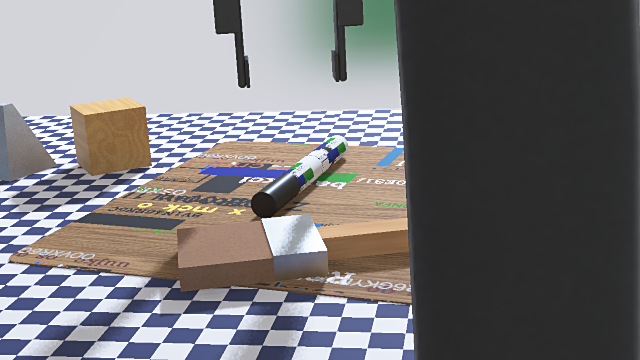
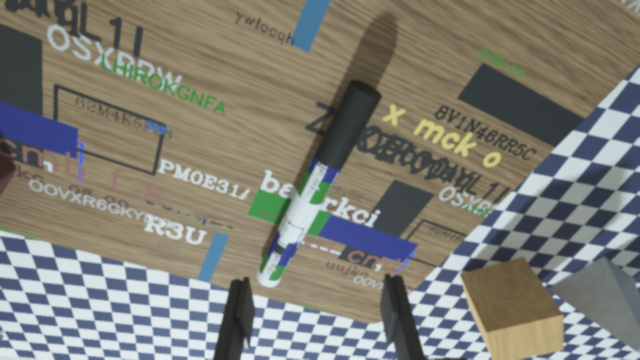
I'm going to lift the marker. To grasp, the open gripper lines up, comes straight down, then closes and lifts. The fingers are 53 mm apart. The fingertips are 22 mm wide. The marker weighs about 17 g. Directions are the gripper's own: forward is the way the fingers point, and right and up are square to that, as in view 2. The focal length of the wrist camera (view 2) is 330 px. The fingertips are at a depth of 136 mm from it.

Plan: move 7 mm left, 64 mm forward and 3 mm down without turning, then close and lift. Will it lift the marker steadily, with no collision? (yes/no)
yes
